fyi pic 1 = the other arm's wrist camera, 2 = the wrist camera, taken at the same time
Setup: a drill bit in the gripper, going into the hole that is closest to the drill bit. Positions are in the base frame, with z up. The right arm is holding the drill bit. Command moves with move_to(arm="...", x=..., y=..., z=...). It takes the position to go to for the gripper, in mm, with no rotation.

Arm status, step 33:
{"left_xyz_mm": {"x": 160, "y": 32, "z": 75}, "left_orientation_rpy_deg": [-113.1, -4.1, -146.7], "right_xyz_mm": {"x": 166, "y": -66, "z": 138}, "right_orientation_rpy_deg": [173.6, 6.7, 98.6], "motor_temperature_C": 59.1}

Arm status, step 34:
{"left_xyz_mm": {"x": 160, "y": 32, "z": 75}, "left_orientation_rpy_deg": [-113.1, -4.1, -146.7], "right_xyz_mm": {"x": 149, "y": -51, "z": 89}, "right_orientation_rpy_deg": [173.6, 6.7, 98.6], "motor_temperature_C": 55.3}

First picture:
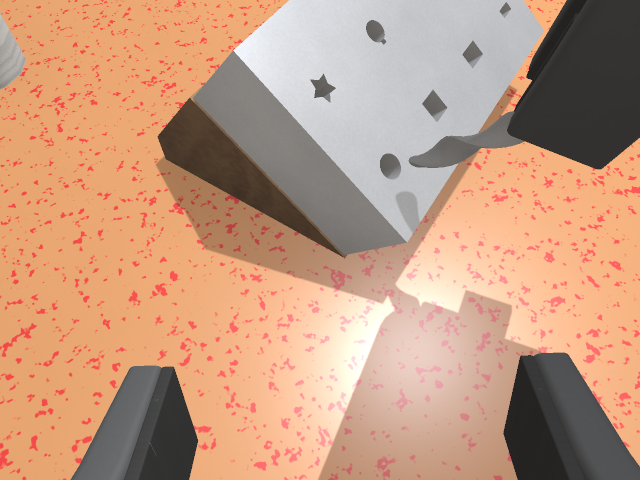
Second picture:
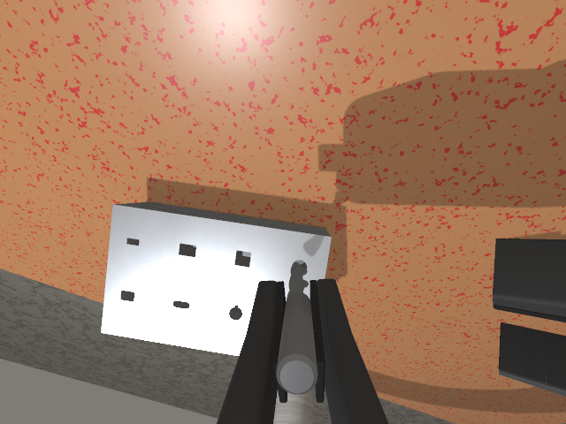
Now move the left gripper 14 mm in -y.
move_to(arm="left", x=160, y=18, z=75)
